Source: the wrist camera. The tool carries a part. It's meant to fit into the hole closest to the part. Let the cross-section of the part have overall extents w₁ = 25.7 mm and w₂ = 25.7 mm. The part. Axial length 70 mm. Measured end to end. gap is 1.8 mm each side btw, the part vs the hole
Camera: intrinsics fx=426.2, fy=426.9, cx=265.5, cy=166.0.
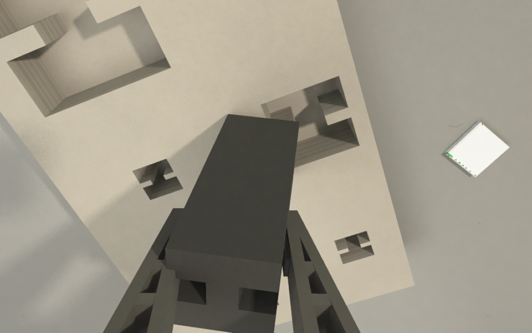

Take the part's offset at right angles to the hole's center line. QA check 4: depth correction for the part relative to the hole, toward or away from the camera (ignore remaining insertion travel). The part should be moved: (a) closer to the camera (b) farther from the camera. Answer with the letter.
a
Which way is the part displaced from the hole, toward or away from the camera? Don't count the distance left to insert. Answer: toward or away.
away
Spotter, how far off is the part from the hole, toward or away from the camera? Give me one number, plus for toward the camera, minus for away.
-4.4 mm
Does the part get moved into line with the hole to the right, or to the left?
right
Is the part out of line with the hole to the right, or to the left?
left
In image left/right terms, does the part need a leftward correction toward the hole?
No
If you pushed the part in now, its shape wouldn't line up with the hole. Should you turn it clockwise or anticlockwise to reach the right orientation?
Turn it anticlockwise.
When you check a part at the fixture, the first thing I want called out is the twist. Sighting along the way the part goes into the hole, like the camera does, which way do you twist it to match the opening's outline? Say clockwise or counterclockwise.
counterclockwise
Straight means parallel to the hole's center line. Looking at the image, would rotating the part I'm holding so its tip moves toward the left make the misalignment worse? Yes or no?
No
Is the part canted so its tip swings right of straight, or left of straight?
Right
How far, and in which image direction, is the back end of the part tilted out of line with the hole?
9° to the left
